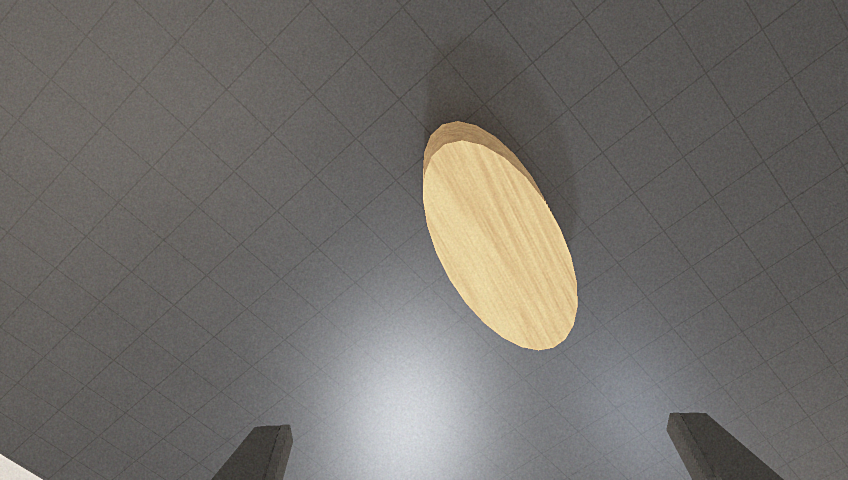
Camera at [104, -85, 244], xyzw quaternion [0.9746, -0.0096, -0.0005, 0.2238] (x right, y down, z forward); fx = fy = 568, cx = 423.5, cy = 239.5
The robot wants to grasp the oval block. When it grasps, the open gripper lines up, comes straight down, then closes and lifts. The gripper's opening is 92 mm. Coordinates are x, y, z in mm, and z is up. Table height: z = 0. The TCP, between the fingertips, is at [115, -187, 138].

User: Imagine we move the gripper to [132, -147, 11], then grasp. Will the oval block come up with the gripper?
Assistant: No.
